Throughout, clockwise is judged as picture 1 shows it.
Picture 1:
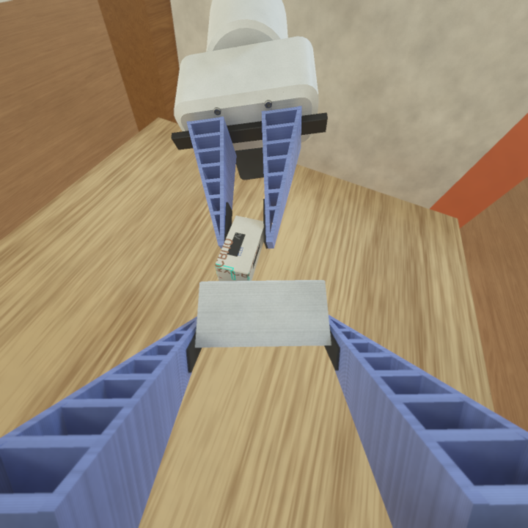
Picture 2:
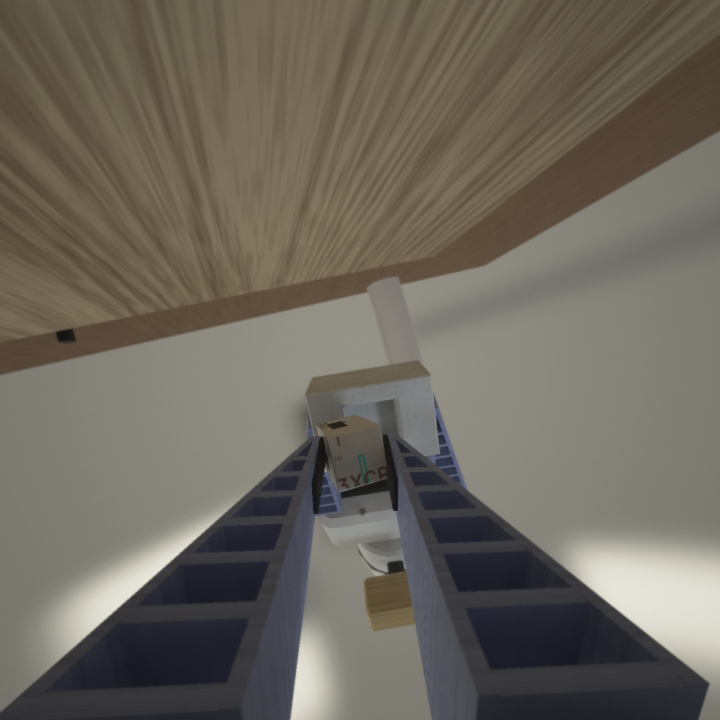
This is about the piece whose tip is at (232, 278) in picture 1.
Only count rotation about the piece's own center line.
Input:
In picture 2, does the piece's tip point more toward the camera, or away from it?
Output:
away
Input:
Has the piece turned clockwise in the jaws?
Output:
yes
